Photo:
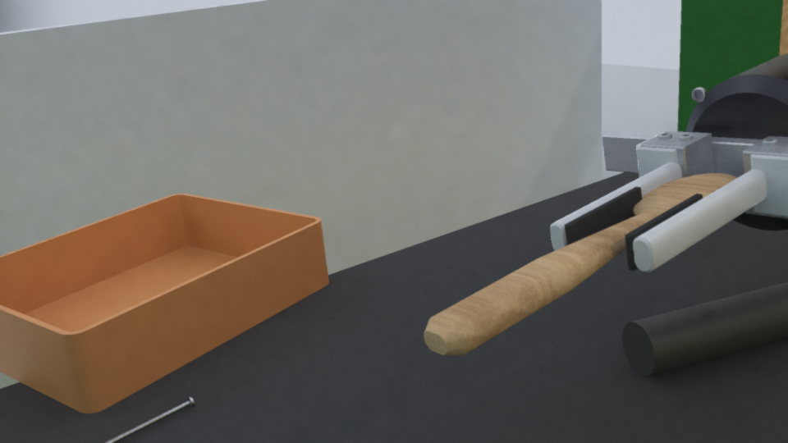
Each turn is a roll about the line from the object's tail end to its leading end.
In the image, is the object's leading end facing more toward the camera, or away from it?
toward
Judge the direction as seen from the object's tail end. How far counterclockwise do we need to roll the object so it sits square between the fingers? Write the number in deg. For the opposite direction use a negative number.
0
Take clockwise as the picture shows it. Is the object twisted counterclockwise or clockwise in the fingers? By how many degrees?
0°
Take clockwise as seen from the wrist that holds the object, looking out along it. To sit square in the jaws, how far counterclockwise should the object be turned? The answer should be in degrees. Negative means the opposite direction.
0
